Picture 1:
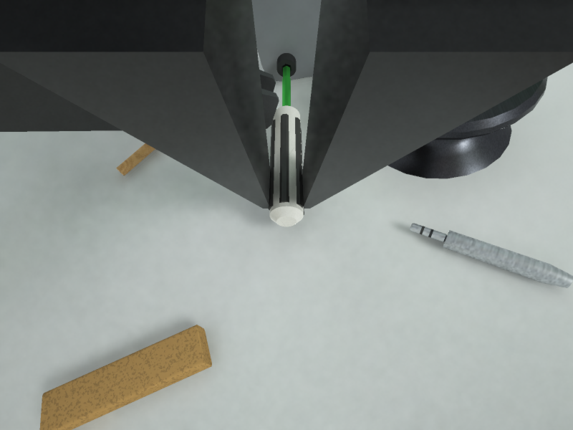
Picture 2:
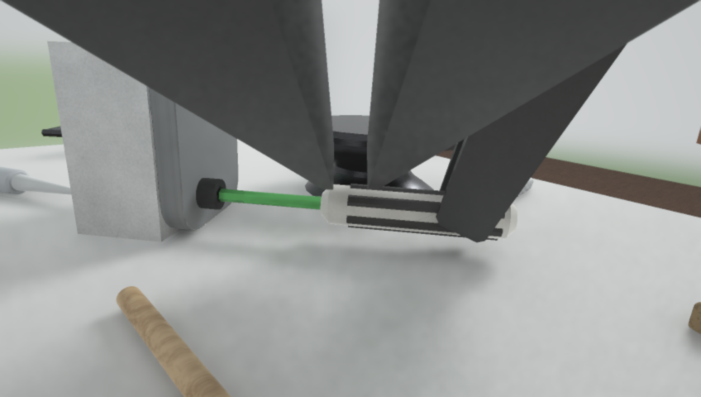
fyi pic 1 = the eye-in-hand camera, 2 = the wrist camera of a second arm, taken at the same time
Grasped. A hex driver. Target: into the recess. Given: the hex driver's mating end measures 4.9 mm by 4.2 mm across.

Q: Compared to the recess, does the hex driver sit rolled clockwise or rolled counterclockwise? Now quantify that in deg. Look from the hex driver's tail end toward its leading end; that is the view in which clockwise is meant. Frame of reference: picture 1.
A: Can't tell exactly from this view: somewhere between 21° clockwise and 8° counterclockwise. A closer look or another angle would help.
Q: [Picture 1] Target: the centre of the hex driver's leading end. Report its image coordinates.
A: (286, 69)
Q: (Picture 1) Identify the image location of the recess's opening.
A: (286, 68)
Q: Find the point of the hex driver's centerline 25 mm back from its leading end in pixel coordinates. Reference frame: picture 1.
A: (286, 95)
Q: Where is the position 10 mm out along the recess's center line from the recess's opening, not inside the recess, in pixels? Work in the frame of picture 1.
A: (286, 78)
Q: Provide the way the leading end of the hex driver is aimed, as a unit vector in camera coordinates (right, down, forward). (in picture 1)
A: [0.00, -0.84, 0.54]
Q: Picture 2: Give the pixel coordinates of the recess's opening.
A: (220, 194)
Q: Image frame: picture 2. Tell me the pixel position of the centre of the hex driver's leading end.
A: (220, 194)
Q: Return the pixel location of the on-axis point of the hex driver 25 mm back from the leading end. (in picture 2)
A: (284, 200)
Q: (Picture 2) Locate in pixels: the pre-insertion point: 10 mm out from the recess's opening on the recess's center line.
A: (245, 196)
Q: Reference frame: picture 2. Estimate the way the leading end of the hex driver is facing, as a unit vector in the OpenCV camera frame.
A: [-0.99, -0.08, 0.12]
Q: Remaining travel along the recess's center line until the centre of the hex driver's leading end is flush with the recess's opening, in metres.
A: 0.000 m
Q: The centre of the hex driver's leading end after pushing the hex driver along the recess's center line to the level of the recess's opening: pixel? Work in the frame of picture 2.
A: (220, 194)
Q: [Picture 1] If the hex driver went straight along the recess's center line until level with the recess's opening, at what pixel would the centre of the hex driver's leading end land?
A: (286, 69)
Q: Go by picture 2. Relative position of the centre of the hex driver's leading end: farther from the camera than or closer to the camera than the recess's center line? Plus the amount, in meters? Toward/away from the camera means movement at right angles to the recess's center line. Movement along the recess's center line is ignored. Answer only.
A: 0.000 m
